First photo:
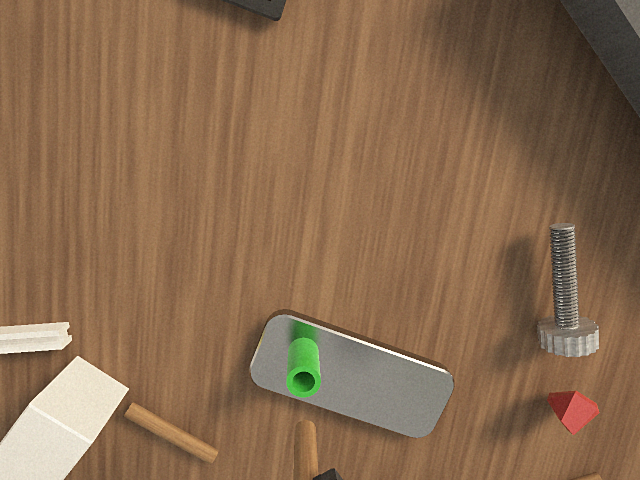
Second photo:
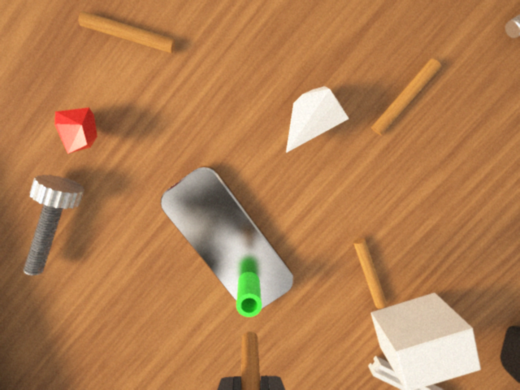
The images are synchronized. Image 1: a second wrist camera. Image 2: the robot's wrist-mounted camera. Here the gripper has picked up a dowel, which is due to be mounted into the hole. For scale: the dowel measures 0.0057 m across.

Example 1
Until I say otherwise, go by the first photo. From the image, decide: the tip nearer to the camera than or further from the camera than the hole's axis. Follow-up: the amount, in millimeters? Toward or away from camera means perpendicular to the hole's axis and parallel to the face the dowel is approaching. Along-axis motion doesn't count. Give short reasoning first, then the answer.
The first photo: tip at [305, 429], hole at [303, 381]
The second photo: tip at [249, 338], hole at [249, 305]
Let g be the gap along the axis, d the offset away from the first photo's camera, and s the offset to the right in the first photo
s ≈ 0.3 mm
In the first photo it looks 12.1 mm out along the axis: 0.51 g + 0.86 d = 12.1
In the second photo it looks 11.2 mm out along the axis: 0.52 g - 0.71 d - 0.47 s = 11.2
Solving: g = 22.7 mm, d = 0.6 mm
=> 0.6 mm further

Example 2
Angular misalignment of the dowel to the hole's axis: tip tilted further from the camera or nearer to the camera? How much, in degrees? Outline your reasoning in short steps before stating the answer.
If it were straight, the dowel would be seen about 36° from end-on
It's seen about 36° from end-on
Its rear end leans 36 - 36 = 0°
=> 0 degrees
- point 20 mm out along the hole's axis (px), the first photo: [304, 421]
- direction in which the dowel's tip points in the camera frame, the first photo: [-0.04, -0.23, 0.97]
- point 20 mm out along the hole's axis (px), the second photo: [249, 335]
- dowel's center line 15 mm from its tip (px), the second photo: [250, 369]
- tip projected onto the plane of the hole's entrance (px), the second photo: [249, 304]
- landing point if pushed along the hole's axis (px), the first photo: [304, 383]

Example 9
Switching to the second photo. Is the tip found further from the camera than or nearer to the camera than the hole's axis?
nearer

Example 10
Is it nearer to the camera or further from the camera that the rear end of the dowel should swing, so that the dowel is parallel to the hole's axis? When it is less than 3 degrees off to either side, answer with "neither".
neither
